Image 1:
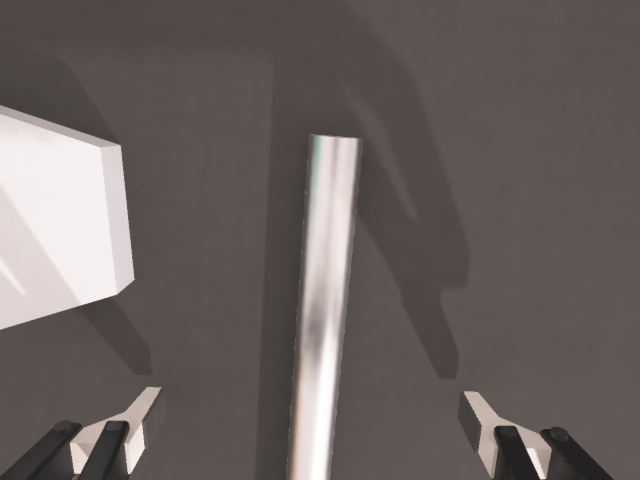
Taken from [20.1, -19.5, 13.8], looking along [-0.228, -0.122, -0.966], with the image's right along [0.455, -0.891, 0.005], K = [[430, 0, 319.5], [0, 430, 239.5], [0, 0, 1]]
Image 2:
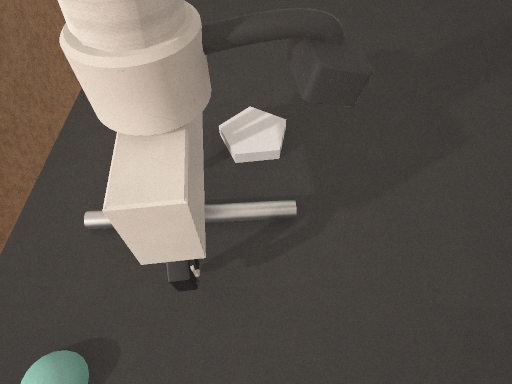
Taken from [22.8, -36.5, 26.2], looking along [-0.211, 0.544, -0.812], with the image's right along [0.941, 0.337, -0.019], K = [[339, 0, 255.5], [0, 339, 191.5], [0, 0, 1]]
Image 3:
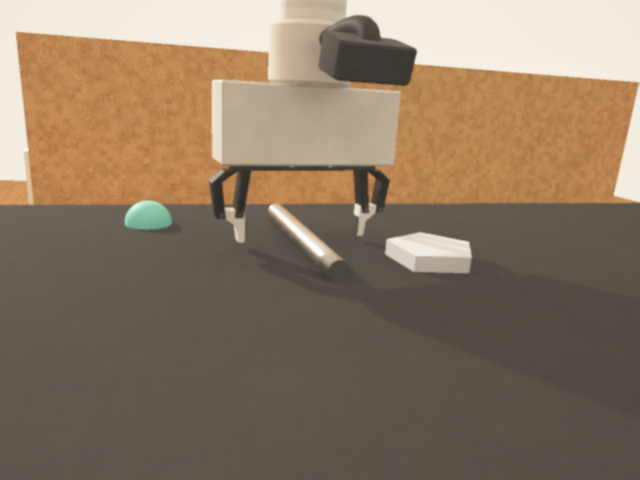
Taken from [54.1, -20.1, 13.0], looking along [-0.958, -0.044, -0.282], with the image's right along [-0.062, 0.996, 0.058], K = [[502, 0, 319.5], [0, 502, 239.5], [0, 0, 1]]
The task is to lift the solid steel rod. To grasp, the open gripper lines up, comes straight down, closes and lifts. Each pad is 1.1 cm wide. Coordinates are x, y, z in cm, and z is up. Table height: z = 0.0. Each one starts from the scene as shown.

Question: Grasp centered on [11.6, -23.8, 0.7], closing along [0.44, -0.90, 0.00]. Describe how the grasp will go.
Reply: It's held firmly, and lifts cleanly.

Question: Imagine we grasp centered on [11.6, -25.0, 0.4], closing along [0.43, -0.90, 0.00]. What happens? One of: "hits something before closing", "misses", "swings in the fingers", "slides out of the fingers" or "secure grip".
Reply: secure grip

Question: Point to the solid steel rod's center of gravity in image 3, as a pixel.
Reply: [301, 235]

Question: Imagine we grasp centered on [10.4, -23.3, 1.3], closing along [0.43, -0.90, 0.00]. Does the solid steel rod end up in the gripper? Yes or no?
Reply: No

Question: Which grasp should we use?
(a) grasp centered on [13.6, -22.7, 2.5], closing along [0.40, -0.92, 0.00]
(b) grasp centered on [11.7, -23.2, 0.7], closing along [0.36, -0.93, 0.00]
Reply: (b)
